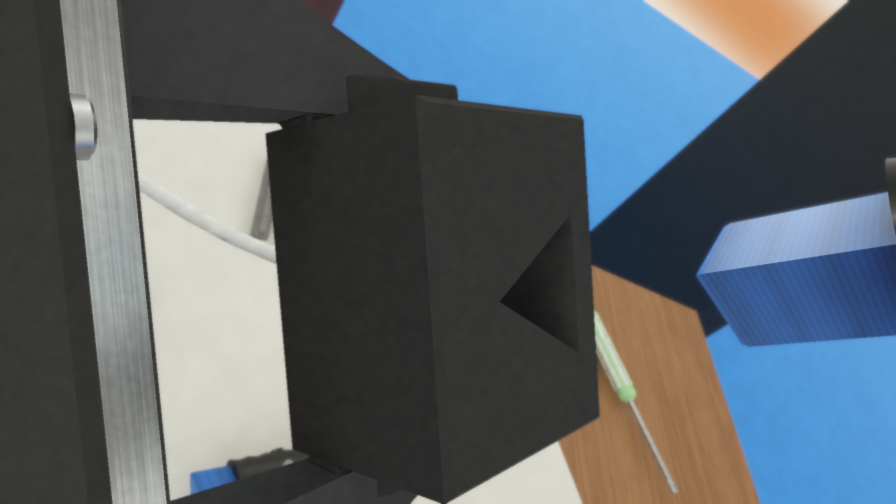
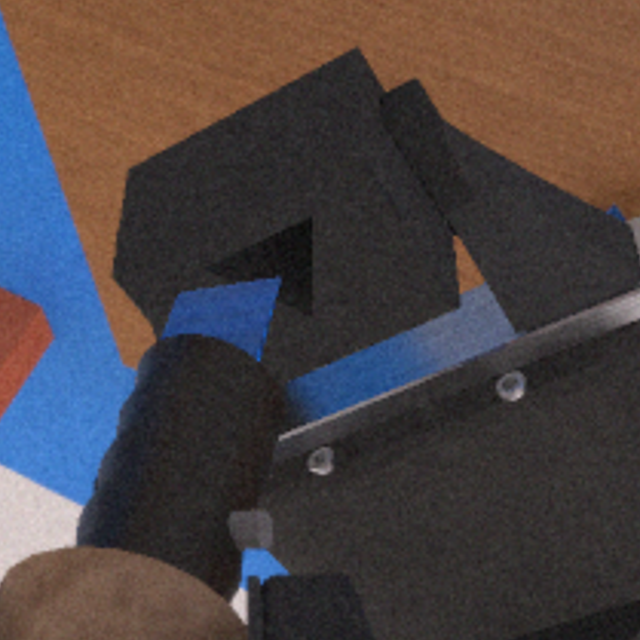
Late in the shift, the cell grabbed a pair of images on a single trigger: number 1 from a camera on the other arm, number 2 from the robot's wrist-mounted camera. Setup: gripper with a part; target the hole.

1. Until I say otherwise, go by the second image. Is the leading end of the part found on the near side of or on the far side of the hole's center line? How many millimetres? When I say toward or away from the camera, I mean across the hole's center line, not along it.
near side, 6 mm
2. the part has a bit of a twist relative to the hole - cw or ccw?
cw
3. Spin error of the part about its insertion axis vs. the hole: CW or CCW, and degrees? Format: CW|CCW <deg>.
CW 12
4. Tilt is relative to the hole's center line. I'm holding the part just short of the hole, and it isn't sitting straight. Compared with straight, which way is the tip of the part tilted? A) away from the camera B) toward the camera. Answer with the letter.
B
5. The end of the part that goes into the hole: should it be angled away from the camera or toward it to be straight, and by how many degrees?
Away from the camera, 2°
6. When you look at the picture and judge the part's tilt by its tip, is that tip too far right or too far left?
The tip is too far right.
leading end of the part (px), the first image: x=721, y=281
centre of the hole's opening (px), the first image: x=552, y=289
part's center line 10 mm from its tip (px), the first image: x=825, y=266
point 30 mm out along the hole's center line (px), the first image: x=846, y=300
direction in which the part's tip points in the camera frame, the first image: [-0.76, 0.18, 0.63]
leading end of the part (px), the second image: x=240, y=308
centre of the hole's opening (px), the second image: x=276, y=268
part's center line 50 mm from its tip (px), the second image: x=138, y=615
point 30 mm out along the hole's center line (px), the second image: x=271, y=417
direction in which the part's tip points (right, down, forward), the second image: [0.24, -0.73, 0.64]
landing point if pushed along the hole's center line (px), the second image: x=244, y=229
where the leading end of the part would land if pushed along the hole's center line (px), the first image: x=586, y=278
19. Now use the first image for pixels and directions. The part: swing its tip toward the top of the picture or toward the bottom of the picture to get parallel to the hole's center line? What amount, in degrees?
up, 10°
